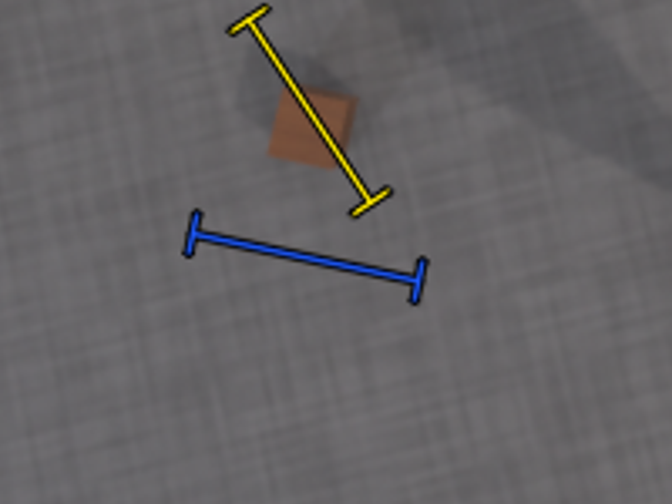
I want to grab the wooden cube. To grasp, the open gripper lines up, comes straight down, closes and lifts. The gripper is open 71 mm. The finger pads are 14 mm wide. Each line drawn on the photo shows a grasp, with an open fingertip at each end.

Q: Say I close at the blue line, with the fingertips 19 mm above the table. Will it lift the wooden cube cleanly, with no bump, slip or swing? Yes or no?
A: No
